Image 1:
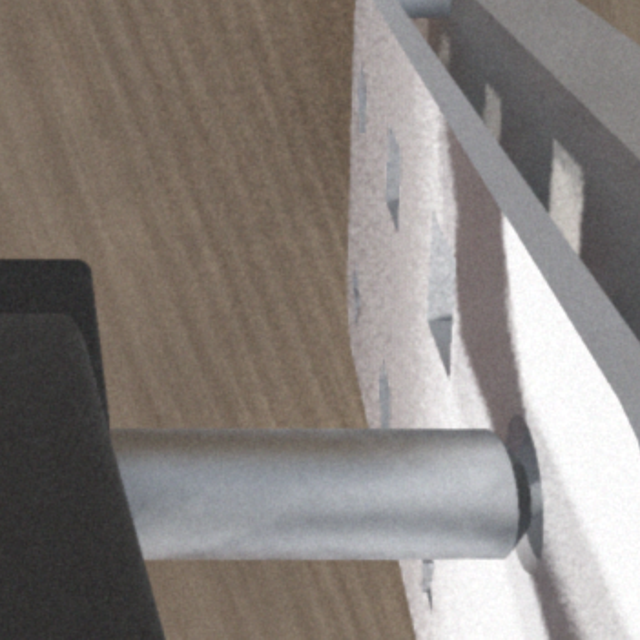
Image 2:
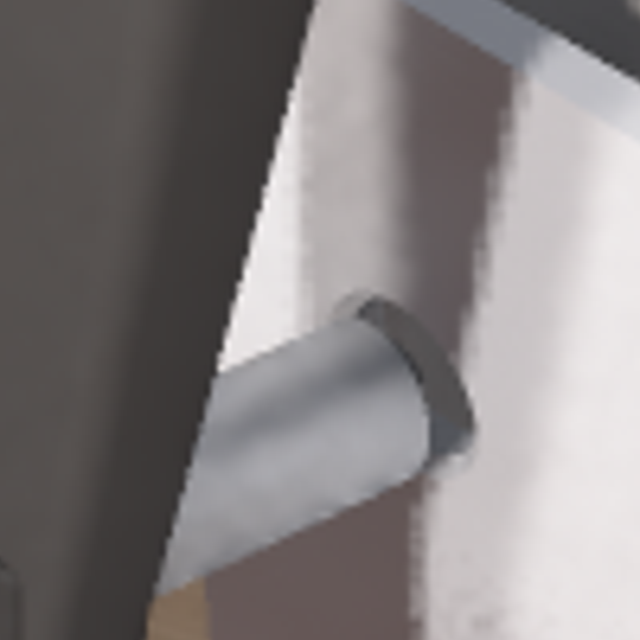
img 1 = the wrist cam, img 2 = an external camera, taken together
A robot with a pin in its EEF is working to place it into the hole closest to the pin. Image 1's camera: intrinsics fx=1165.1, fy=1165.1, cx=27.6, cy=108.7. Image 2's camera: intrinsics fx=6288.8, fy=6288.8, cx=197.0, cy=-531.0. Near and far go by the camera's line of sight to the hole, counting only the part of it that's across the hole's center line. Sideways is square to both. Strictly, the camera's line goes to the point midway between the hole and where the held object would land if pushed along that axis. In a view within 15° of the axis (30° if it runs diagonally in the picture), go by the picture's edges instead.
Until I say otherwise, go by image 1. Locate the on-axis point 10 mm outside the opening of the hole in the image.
(405, 487)

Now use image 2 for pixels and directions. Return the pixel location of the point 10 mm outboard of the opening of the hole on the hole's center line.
(289, 463)

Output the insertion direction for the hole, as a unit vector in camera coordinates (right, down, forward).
[0.73, -0.41, 0.54]

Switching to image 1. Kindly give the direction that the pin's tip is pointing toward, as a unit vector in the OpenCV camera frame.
[1.00, 0.00, 0.00]

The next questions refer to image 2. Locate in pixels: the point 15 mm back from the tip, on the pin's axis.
(213, 472)

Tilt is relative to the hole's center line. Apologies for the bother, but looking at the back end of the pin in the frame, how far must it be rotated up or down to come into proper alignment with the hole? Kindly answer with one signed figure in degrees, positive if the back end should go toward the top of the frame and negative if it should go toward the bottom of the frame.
-8.0°

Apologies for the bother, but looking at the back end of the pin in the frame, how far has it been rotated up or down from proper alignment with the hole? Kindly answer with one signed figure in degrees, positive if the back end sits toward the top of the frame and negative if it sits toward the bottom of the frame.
+8.0°

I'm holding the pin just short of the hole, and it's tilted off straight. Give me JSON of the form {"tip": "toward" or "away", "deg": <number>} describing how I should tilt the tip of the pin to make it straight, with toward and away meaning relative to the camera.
{"tip": "toward", "deg": 4.7}

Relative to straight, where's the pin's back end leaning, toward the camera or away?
It's leaning toward the camera.

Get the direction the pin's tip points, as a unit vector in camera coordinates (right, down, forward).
[0.77, -0.26, 0.58]

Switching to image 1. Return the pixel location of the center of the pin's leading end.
(514, 493)

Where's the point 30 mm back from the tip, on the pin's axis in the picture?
(176, 493)

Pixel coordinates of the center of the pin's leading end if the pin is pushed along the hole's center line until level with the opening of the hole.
(523, 493)

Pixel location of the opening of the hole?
(522, 492)

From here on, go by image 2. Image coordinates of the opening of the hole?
(402, 385)

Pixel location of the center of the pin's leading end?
(394, 389)

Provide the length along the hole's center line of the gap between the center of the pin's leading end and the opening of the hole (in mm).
0.7 mm

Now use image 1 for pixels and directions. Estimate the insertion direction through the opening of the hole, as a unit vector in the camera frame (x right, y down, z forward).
[0.99, -0.01, -0.16]

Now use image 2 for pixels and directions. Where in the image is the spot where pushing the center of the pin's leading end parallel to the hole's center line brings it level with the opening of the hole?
(402, 383)
